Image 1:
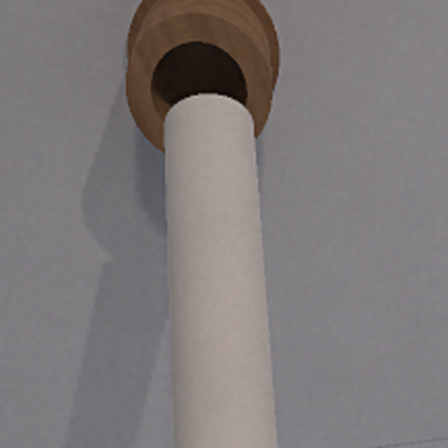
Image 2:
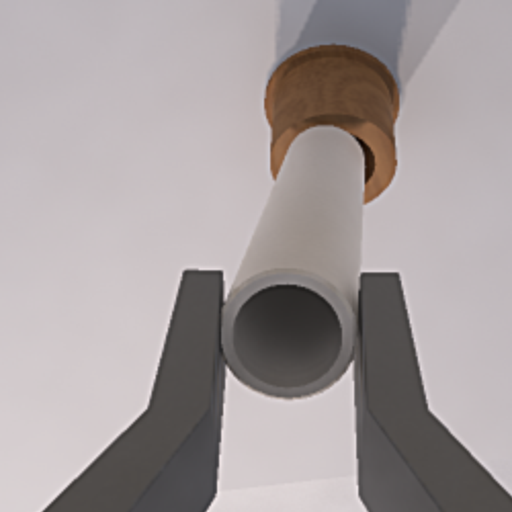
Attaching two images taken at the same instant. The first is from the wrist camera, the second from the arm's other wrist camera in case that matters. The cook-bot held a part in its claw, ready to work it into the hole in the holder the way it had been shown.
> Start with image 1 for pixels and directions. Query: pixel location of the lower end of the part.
(209, 127)

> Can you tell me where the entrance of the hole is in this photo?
(199, 92)

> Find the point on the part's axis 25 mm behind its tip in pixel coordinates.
(214, 235)

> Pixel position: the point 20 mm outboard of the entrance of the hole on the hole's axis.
(194, 130)

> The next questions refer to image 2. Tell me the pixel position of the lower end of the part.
(325, 164)

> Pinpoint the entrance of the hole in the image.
(333, 164)

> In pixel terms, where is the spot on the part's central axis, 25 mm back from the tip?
(319, 191)

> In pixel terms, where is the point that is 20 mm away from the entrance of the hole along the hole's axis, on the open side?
(335, 225)

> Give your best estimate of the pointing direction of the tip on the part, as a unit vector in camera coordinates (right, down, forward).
[0.01, -0.23, 0.97]

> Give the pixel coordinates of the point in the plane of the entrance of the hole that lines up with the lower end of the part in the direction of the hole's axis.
(325, 148)

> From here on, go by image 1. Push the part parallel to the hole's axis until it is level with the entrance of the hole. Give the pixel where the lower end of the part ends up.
(210, 117)

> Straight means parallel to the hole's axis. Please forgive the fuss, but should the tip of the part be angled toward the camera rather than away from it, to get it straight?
No

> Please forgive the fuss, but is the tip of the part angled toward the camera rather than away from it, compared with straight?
Yes

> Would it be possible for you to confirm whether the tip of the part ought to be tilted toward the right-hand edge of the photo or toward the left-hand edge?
It ought to be tilted toward the right-hand edge.

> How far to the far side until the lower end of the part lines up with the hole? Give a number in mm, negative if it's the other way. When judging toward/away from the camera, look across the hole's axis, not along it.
-4

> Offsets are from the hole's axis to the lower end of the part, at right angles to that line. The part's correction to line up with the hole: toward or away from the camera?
Toward

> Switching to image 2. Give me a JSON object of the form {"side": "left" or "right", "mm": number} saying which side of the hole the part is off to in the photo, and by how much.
{"side": "left", "mm": 2}

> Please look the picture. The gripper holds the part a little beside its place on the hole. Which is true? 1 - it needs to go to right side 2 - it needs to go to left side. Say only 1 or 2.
1

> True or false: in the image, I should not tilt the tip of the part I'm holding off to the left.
False

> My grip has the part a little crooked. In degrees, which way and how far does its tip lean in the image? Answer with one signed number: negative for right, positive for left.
-2.6°
